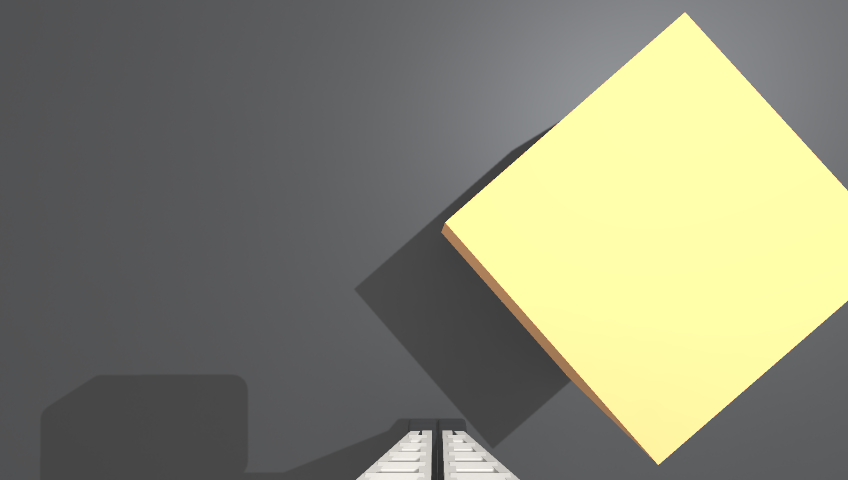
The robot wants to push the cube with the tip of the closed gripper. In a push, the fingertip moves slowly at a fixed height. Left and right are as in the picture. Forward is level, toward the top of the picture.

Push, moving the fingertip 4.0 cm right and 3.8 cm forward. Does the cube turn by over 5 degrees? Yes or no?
Yes

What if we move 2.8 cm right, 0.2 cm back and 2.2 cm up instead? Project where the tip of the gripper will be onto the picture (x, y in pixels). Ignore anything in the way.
(550, 474)
